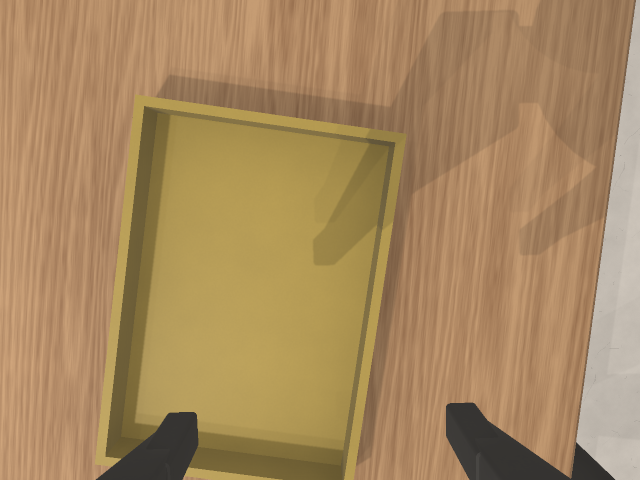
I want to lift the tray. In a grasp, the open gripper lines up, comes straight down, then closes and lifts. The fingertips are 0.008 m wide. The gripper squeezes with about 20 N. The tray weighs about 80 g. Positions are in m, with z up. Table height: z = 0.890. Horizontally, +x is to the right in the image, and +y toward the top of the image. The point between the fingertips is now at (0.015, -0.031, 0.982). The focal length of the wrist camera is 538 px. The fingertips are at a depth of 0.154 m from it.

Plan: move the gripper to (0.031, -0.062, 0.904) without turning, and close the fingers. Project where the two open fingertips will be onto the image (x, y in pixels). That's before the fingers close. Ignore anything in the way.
(276, 420) and (438, 414)

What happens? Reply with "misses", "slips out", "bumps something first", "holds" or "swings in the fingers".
holds

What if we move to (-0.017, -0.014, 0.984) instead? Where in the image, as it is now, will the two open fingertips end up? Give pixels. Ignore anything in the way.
(82, 375) and (336, 367)

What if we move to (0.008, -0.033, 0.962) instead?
(189, 409) and (408, 402)

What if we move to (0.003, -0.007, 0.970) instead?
(166, 336) and (398, 328)

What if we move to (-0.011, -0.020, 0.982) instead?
(107, 392) and (356, 383)

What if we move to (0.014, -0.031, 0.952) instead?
(216, 390) and (423, 383)

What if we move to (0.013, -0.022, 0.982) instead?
(193, 400) and (441, 392)

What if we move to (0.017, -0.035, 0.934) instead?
(232, 385) and (422, 378)
